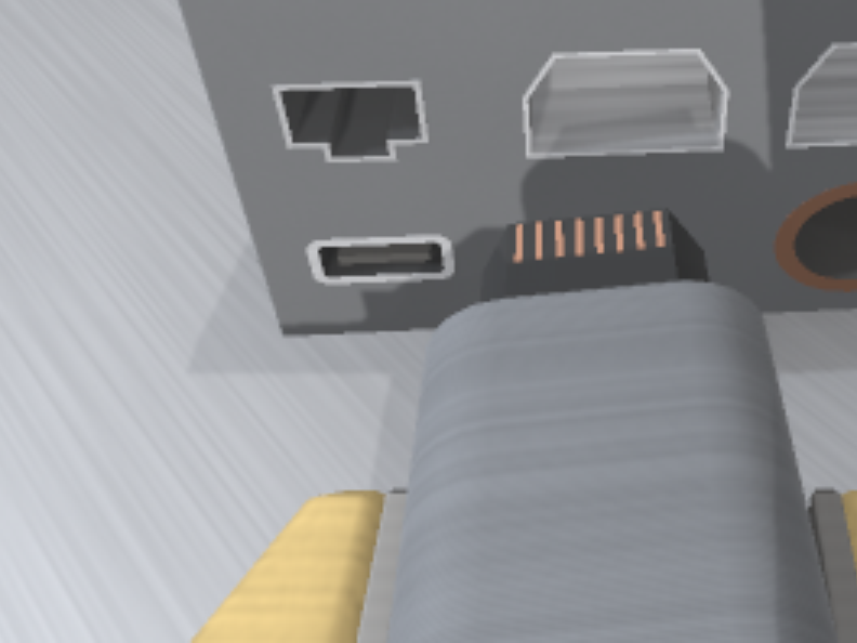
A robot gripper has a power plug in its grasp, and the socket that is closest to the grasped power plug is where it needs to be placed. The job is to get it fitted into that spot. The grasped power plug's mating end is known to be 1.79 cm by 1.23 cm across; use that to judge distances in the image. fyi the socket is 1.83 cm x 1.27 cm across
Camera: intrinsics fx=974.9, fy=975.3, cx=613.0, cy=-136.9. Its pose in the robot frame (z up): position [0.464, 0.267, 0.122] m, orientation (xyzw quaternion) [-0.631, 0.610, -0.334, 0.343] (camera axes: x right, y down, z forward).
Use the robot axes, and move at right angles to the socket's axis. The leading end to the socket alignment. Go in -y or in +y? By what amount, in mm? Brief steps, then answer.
Move right ≈ 3.6 mm, along [0.08, -1.00, 0.04]
Move away from the camera ≈ -1.7 mm, along [0.00, -0.04, -1.00]
y: 3.6 × -1.0 + -1.7 × -0.04 = -3.5 mm
Final answer: 3.5 mm -y
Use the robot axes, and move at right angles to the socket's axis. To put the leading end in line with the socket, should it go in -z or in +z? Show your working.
Move right ≈ 3.6 mm, along [0.08, -1.00, 0.04]
Move away from the camera ≈ -1.7 mm, along [0.00, -0.04, -1.00]
z: 3.6 × 0.04 + -1.7 × -1.0 = 1.8 mm
Final answer: +z
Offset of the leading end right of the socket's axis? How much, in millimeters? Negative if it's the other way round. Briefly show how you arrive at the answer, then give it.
Leading end at [594, 269], socket at [626, 104]
Gap along the axis ≈ 16.0 mm
Pushed straight in, it lands at [588, 120]
Its miss has a component of 38.5 px left
Scale that way ≈ 10.58 px/mm
Offset = 38.5 / 10.58 = 3.6 mm
Final answer: -3.6
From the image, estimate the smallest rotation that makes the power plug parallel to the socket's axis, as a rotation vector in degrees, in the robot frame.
[1, -7, 0]
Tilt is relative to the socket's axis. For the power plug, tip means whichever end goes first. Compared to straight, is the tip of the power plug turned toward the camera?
No
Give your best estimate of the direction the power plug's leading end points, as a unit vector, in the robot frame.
[0.99, 0.09, -0.12]
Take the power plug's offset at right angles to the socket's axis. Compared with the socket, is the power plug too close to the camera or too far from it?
Too far
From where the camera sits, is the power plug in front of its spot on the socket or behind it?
behind
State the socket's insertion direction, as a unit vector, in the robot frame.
[1.00, 0.08, 0.00]
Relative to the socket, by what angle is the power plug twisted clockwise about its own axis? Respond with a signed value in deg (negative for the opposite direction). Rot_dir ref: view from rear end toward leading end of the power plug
-4
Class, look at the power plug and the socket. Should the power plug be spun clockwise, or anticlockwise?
clockwise
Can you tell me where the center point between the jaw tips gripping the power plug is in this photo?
[613, 506]
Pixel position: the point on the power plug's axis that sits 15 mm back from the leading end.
[603, 449]
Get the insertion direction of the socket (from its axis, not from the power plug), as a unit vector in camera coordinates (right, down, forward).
[-0.05, -0.54, 0.84]
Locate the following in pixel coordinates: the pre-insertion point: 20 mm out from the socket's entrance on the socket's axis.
[642, 299]
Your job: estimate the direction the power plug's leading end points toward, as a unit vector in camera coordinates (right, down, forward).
[-0.06, -0.43, 0.90]
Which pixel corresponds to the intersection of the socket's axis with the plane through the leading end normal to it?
[638, 253]
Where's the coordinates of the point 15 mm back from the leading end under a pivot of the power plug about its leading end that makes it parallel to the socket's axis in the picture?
[602, 465]
